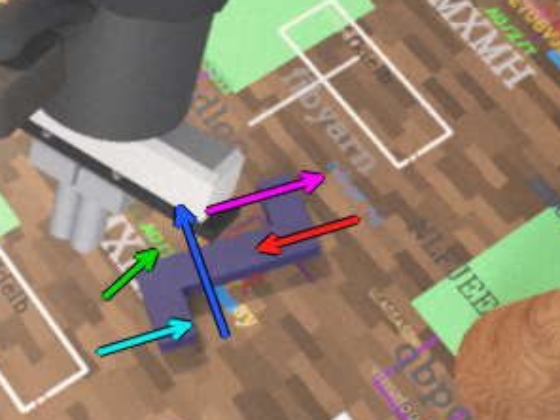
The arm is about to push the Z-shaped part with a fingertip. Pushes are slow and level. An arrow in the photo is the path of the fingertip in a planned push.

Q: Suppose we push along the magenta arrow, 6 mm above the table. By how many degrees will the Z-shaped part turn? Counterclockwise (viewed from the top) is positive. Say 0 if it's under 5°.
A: -23

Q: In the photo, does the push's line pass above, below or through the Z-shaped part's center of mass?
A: Above it

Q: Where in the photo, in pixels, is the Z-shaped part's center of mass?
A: [227, 260]

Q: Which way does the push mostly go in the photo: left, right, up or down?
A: right

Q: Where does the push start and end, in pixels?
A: From [208, 211] to [319, 178]
